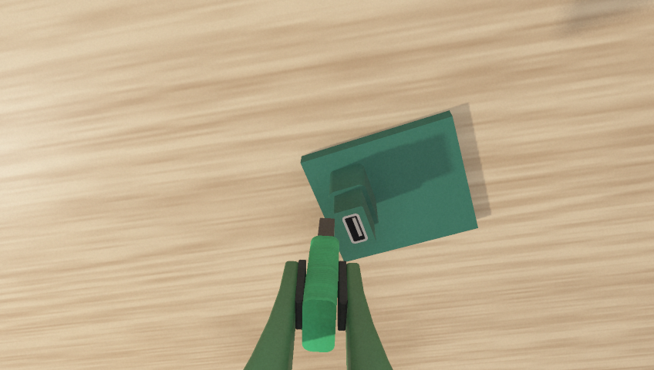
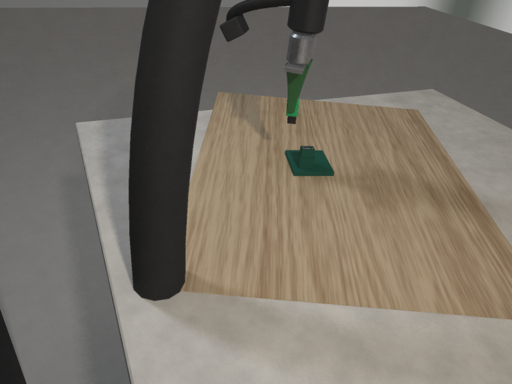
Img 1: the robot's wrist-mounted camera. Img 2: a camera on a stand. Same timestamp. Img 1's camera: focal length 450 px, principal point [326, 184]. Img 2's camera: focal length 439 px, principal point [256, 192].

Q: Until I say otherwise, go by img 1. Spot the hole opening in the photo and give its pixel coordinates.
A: [355, 228]

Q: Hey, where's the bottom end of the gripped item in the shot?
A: [326, 234]

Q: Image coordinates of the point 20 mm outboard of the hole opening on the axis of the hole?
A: [356, 261]

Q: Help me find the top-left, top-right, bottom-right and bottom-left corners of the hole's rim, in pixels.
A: [344, 218], [356, 215], [365, 238], [354, 241]

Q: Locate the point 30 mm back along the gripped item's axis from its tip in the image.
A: [320, 305]

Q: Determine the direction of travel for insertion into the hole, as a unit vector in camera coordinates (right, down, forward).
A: [0.02, -0.52, 0.85]

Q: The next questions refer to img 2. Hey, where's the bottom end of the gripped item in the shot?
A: [291, 123]

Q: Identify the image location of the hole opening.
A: [307, 147]

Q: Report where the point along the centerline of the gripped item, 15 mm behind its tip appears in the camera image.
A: [292, 113]

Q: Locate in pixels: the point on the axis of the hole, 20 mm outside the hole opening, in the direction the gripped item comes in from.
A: [309, 135]

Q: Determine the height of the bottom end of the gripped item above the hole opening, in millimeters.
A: 40 mm

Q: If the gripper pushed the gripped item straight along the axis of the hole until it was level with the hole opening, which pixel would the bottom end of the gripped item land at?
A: [288, 147]

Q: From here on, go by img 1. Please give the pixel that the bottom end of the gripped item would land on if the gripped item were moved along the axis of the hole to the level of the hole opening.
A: [329, 168]

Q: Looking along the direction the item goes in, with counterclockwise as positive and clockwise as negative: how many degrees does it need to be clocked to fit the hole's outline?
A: 21.3°

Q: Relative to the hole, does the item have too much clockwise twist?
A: Yes.

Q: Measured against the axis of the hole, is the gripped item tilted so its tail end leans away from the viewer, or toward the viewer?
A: Toward

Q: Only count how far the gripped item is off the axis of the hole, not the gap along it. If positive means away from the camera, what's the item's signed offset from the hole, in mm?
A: -28 mm

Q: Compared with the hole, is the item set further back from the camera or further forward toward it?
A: Further forward
